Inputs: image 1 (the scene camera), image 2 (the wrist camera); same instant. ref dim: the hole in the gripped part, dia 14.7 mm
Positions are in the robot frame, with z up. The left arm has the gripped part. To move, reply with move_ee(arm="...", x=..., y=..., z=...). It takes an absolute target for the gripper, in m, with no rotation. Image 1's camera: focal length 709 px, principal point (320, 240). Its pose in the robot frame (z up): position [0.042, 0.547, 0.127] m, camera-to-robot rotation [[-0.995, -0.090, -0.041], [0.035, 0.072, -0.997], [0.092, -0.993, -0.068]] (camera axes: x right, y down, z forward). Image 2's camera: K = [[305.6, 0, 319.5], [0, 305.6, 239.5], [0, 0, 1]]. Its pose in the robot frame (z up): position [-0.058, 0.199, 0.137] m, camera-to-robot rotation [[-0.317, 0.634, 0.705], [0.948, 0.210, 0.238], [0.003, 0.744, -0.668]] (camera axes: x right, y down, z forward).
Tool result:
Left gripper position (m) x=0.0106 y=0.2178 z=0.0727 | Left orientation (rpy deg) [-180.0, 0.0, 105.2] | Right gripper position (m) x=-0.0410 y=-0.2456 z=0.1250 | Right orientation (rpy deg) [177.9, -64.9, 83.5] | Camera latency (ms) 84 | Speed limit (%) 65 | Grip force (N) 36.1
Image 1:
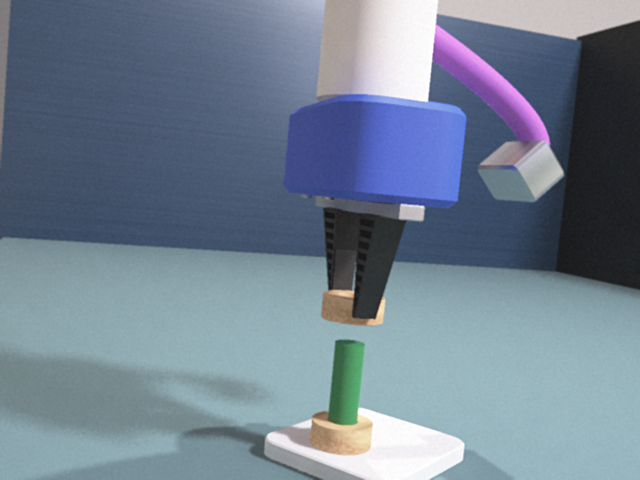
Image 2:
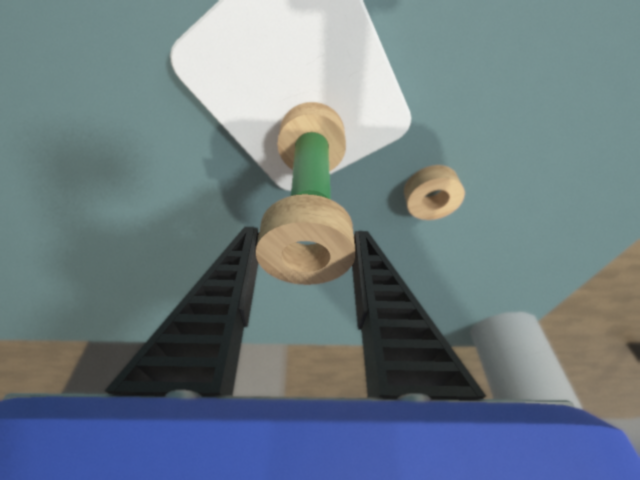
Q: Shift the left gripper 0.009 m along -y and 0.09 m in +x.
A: move_ee(arm="left", x=0.1006, y=0.2088, z=0.0727)

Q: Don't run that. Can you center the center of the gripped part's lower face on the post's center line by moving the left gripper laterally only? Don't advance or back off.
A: move_ee(arm="left", x=0.0104, y=0.2187, z=0.0727)

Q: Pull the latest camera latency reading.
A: 84 ms
